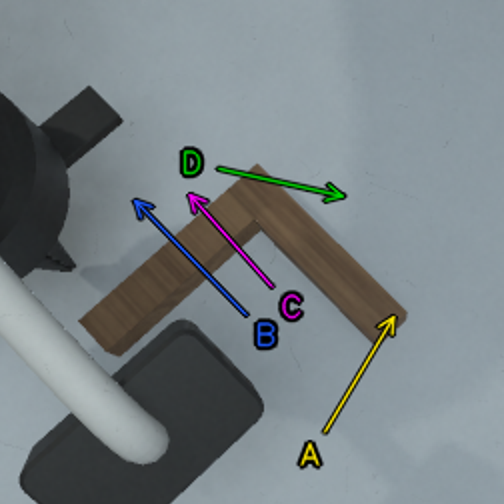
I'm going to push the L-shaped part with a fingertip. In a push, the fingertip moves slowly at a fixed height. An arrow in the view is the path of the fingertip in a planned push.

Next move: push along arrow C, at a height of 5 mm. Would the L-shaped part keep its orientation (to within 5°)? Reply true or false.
true
